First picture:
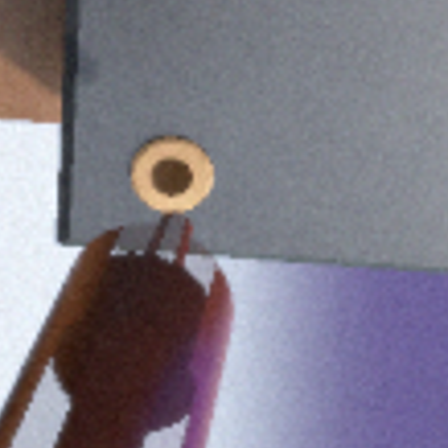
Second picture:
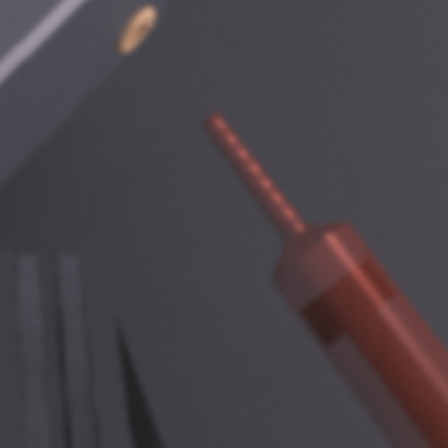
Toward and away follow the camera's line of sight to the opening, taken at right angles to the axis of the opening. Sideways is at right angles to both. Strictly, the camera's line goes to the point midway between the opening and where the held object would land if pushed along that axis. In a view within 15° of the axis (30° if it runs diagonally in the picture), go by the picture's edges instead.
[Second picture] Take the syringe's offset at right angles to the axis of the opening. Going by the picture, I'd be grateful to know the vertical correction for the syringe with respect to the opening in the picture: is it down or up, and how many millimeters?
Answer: Up, 3 mm
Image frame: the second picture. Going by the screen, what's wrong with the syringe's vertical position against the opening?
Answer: It's low
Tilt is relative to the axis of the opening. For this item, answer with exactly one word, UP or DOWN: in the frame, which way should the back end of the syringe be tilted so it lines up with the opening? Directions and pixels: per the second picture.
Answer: UP
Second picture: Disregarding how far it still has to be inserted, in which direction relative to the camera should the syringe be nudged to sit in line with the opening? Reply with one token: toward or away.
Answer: away
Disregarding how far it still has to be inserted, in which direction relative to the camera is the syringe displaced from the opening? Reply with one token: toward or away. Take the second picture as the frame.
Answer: toward
